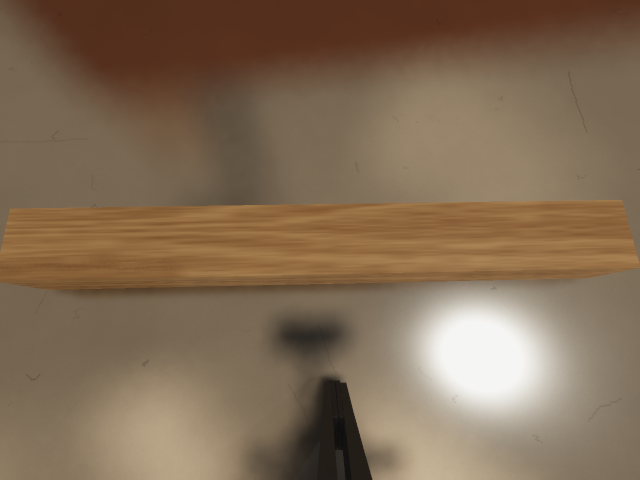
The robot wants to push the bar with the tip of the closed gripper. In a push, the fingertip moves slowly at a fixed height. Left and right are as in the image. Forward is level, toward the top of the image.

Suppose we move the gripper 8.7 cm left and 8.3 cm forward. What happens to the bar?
It slides, and turns clockwise by about 15° (seen from above).
